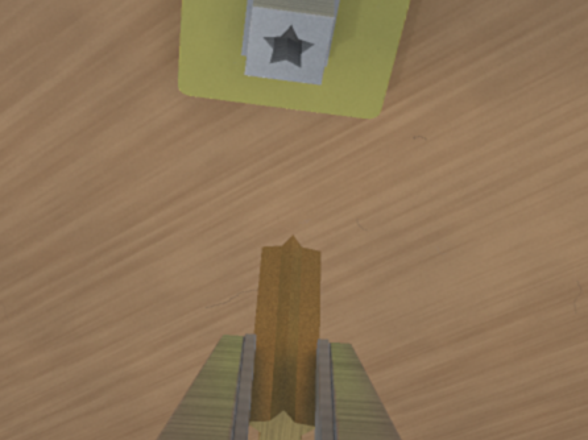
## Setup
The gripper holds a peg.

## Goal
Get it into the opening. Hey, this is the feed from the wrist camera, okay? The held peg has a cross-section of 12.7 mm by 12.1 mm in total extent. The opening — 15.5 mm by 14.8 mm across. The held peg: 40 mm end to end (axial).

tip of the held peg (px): [290, 255]
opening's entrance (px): [287, 47]
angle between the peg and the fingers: 18 deg
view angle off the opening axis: 34 deg
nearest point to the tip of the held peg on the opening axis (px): [271, 253]
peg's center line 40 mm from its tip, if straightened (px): [281, 429]
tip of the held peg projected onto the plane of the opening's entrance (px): [302, 49]
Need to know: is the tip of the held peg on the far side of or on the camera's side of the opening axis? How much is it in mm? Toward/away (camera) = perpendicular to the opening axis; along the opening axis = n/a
far side, 0.3 mm
